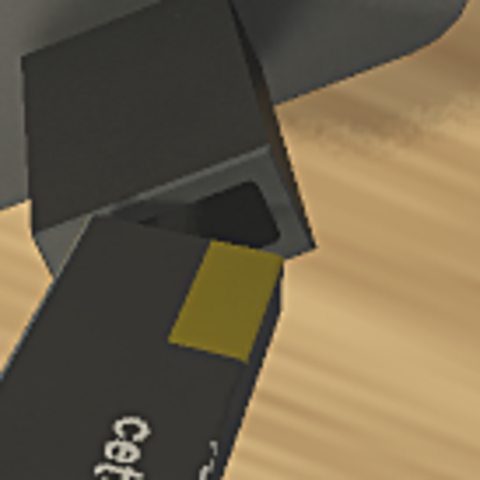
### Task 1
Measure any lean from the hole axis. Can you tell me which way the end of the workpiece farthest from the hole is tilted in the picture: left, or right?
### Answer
Left
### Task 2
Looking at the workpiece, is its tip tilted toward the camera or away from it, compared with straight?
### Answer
away
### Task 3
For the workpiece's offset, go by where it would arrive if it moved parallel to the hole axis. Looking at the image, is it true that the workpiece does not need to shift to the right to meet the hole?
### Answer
Yes
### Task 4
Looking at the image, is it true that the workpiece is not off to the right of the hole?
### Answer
No
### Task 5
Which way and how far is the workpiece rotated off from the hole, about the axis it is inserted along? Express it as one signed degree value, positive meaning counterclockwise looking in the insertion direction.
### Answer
-24°
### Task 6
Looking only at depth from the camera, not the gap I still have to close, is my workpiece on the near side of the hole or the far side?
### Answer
It's on the near side.
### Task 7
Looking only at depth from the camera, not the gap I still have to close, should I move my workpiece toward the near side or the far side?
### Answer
Toward the far side.
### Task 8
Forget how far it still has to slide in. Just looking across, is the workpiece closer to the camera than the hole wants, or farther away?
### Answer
closer
